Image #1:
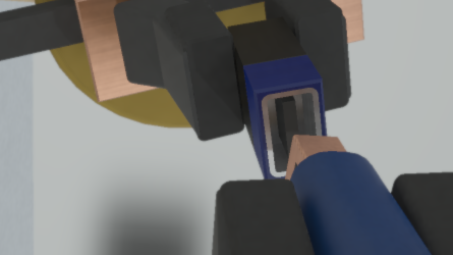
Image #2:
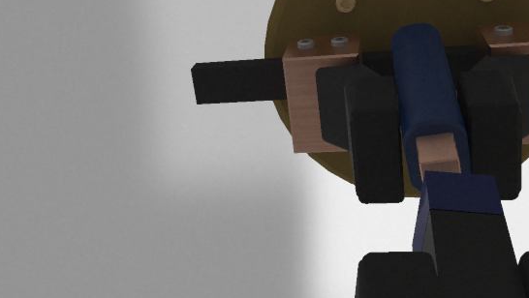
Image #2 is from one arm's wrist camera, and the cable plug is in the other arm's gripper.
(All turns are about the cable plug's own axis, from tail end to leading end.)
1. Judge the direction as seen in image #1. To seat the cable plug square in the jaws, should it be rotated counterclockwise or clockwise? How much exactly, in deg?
Counterclockwise, 6.3°
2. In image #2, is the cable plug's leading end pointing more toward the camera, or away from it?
Toward
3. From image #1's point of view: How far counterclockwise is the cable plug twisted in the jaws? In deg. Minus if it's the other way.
-6.3
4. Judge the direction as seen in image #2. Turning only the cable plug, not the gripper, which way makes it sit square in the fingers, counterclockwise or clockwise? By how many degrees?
Clockwise, 6.3°
